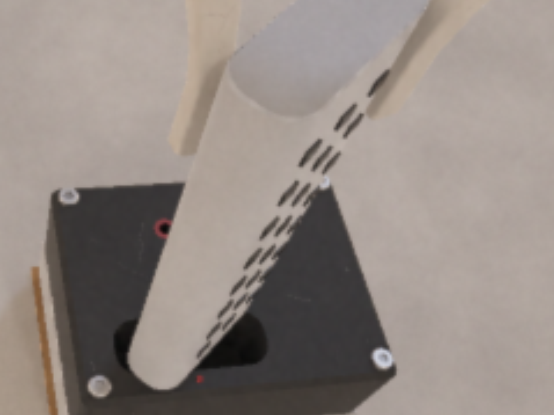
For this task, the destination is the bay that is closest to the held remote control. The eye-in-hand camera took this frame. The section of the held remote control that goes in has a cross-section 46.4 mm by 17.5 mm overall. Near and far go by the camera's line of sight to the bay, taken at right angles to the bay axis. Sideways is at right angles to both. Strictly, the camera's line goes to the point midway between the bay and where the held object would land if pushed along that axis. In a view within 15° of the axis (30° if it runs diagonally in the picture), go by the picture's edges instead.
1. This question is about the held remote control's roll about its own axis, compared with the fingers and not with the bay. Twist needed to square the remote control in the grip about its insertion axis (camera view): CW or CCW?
CW
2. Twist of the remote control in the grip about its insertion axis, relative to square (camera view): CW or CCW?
CCW
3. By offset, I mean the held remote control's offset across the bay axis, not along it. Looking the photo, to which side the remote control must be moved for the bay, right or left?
Right
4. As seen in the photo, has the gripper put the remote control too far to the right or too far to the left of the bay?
It has put it too far to the left.
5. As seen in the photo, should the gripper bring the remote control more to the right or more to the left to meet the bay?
It should bring it more to the right.
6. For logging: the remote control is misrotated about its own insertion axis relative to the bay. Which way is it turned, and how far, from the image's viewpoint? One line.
counterclockwise 40.1 degrees
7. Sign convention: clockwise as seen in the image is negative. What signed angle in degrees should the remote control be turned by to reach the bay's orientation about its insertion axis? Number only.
-40.1
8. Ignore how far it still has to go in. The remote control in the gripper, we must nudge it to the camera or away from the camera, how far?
To the camera, 2.9 mm.
